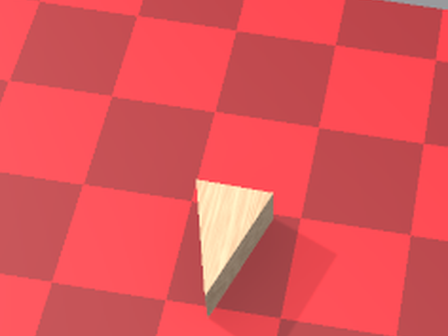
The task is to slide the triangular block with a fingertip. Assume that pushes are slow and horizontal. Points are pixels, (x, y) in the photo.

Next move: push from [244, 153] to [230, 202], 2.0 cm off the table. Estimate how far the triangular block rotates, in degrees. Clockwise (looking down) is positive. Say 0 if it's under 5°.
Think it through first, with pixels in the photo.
In the photo, it goes mostly down.
The center of mass is at [226, 233]. Projected to the push's height, it's at [225, 226].
The push's line passes through the center of mass.
Pushing down, through the center of mass, slides it with almost no turn.
Answer: 0
